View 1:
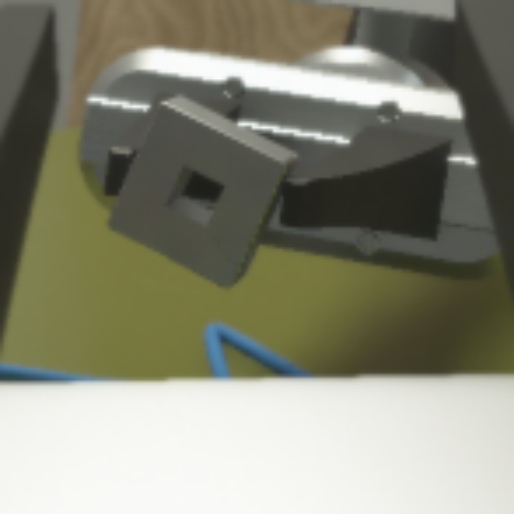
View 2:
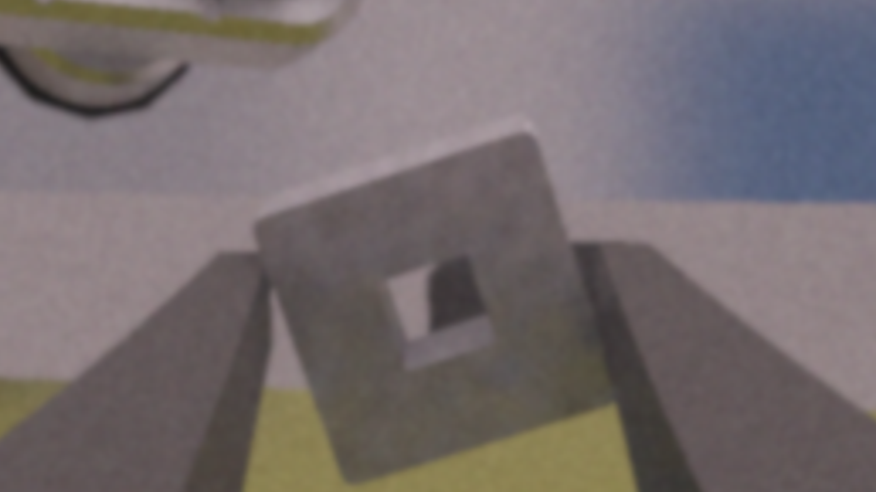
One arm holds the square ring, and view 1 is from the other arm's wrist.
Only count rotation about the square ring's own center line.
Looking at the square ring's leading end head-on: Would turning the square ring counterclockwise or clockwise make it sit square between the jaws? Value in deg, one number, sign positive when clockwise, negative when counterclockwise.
-17
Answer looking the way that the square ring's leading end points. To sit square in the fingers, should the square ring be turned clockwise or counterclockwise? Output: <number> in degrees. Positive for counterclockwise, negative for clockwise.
-17
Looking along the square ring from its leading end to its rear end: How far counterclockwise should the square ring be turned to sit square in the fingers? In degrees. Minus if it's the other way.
17
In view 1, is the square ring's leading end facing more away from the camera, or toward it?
Toward
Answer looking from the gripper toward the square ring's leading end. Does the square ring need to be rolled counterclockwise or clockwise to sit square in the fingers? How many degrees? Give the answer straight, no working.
17° clockwise
